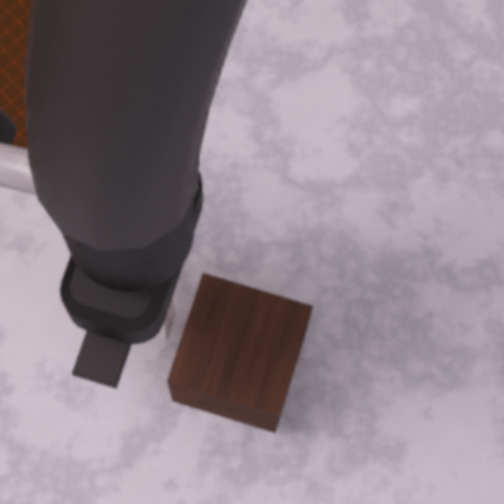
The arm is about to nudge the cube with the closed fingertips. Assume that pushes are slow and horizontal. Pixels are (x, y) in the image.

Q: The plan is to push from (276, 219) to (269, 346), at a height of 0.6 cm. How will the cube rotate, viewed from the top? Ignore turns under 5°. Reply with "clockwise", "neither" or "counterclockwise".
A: clockwise

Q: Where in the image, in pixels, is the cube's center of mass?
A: (240, 355)

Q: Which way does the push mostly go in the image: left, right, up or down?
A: down
